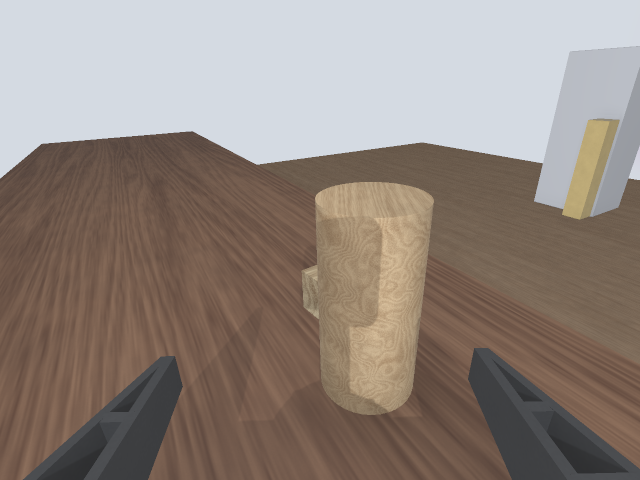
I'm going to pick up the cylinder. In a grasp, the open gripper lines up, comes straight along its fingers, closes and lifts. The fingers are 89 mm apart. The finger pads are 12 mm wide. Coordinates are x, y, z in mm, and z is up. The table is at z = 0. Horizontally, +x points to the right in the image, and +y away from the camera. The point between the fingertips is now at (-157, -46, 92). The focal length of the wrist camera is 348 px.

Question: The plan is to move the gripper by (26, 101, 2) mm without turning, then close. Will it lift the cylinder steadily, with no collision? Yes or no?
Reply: Yes

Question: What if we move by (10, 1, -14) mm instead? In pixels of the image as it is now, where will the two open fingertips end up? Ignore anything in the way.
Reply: (218, 400) and (492, 393)

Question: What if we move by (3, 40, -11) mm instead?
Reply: (226, 318) and (437, 312)

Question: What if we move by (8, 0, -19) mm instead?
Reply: (216, 415) and (488, 408)

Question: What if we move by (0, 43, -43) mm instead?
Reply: (230, 371) and (420, 366)

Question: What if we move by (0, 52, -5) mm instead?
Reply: (223, 292) and (422, 287)

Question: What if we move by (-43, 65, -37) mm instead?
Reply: (156, 332) and (327, 327)

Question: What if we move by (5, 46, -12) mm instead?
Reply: (233, 312) and (436, 307)
